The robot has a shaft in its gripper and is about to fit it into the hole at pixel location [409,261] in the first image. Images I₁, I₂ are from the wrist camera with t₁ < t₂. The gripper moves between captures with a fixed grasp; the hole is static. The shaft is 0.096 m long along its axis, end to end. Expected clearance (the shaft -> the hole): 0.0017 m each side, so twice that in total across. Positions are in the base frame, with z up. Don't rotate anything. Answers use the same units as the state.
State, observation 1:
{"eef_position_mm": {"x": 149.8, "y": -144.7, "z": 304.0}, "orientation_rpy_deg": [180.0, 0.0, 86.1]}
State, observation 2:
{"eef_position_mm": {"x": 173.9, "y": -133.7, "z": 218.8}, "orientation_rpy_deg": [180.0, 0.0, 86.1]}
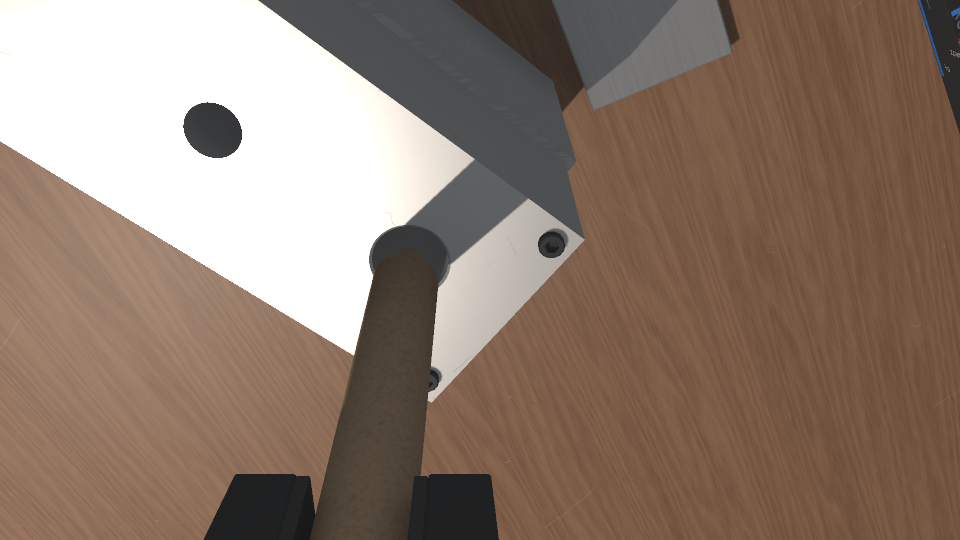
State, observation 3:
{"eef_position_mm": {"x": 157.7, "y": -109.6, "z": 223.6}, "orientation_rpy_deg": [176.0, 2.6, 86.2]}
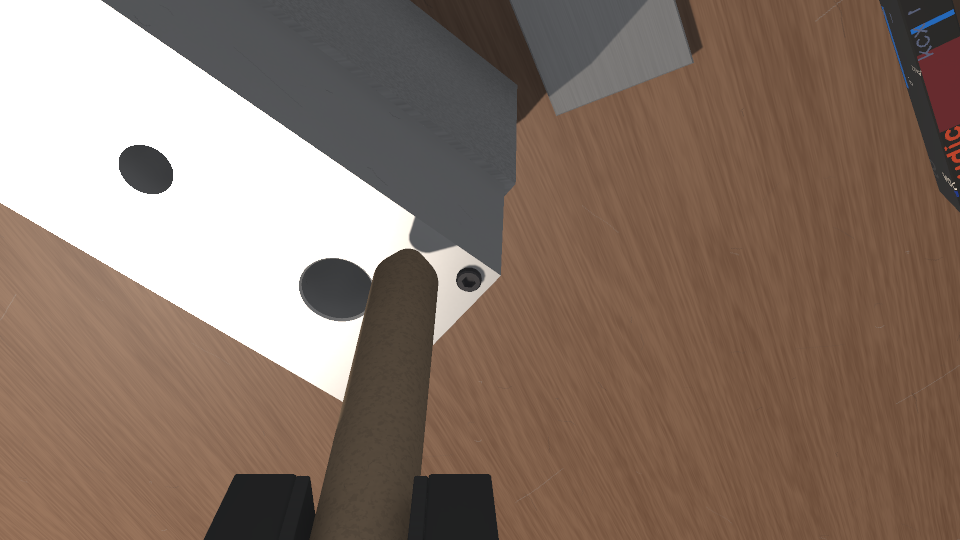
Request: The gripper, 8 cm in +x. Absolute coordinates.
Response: {"x": 237.7, "y": -109.6, "z": 223.6}
